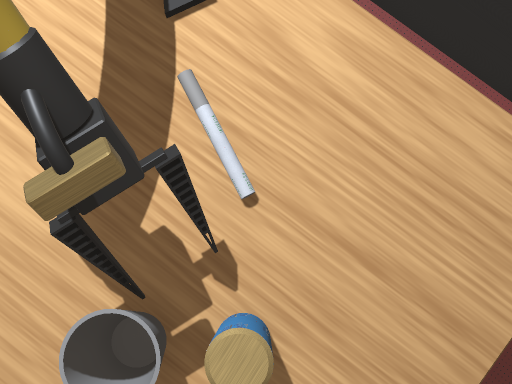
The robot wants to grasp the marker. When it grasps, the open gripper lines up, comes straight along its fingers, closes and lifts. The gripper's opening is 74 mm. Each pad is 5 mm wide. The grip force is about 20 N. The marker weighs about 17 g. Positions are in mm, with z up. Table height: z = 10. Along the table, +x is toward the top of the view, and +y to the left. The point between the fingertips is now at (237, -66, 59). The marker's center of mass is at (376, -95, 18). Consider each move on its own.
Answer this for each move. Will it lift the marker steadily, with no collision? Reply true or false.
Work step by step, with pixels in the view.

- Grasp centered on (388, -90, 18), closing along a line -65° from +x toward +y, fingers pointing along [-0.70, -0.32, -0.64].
Open fingertips: (177, 136) and (244, 105)
Their height above the table: 8 mm
Way in: clear.
The fingers overlap it by 15 mm from their tips.
Width at the pads: 15 mm
Once gripped, the pads press on it head-on.
Weight: about 17 g
Center of mass: (215, 133)
The pads can hold that.
Answer: true

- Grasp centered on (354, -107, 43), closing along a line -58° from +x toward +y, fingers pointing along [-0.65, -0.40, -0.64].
Open fingertips: (193, 170) and (259, 130)
Their height above the table: 33 mm
Way in: clear.
Between the pads: nothing. They close 20 mm to the side of it.
Answer: false

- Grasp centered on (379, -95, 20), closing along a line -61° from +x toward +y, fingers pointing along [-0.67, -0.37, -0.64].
Open fingertips: (183, 147) and (248, 112)
Their height above the table: 10 mm
Way in: clear.
The fingers overlap it by 13 mm from their tips.
Width at the pads: 15 mm
Once gripped, the pads press on it head-on.
Weight: about 17 g
Center of mass: (215, 133)
The pads can hold that.
Answer: true

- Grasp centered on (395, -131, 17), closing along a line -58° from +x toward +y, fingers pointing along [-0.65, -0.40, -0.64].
Open fingertips: (220, 133) and (283, 95)
Their height above the table: 7 mm
Way in: a finger hits the marker at (209, 121).
Answer: false

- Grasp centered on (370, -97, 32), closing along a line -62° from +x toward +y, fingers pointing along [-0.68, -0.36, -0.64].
Open fingertips: (183, 153) and (250, 119)
Their height above the table: 22 mm
Way in: clear.
Between the pads: nothing. They close 5 mm to the side of it.
Answer: false

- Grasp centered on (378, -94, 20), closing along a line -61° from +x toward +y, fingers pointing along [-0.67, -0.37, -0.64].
Open fingertips: (181, 148) and (247, 112)
Their height above the table: 10 mm
Way in: clear.
The fingers overlap it by 12 mm from their tips.
Width at the pads: 15 mm
Once gripped, the pads press on it about 5° from head-on.
Weight: about 17 g
Center of mass: (215, 133)
The pads can hold that.
Answer: true

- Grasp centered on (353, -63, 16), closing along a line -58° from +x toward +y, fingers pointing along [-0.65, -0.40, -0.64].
Open fingertips: (152, 175) and (215, 137)
Their height above the table: 6 mm
Way in: a finger hits the marker at (209, 121).
Answer: false
